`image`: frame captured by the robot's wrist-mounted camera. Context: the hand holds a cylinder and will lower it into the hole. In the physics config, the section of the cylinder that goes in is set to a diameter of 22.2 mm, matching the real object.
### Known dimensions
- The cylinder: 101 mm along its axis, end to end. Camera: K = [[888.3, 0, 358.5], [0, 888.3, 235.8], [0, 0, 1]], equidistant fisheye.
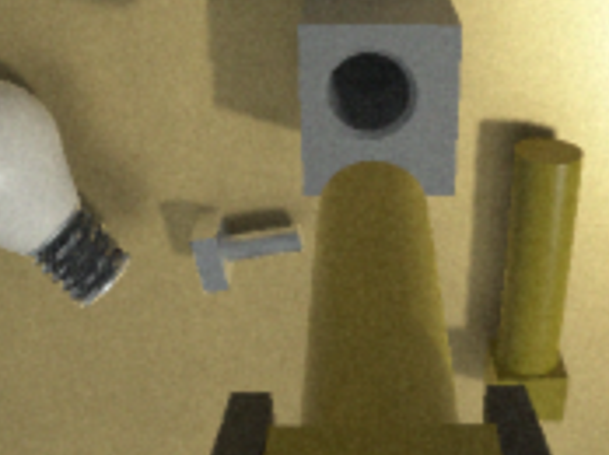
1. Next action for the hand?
Shift the cylinder 2.1 mm toward the camera. Then push it straight in.
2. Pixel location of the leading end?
(372,210)
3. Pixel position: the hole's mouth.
(368,94)
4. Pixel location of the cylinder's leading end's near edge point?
(371,160)
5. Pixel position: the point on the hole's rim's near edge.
(367,54)
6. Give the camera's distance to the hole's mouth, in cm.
23.8 cm
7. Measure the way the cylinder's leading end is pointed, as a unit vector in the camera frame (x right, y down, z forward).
[0.00, -0.47, 0.88]
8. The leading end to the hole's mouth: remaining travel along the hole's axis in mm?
Hard to tell from this far: roughly 54 to 79 mm. A closer look would help.
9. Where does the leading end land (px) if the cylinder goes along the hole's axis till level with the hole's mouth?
(369,102)
